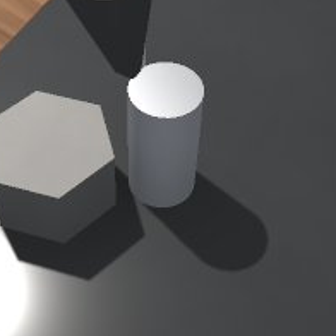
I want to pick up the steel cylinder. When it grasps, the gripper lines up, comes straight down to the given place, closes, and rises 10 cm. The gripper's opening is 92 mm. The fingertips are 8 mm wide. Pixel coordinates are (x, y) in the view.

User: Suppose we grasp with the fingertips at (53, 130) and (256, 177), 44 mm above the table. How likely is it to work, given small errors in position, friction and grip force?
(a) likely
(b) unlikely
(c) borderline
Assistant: b
